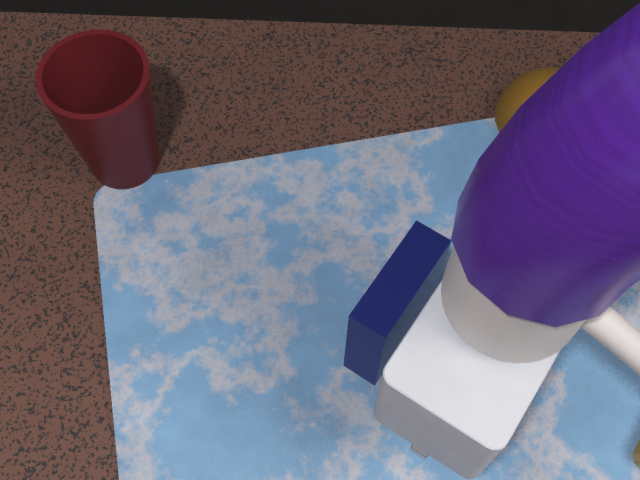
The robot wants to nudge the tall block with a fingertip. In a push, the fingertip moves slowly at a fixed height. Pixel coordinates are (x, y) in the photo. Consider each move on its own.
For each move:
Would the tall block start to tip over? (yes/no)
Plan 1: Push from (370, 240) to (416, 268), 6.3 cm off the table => yes
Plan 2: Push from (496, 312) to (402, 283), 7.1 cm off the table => yes
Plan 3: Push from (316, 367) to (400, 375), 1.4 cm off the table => no
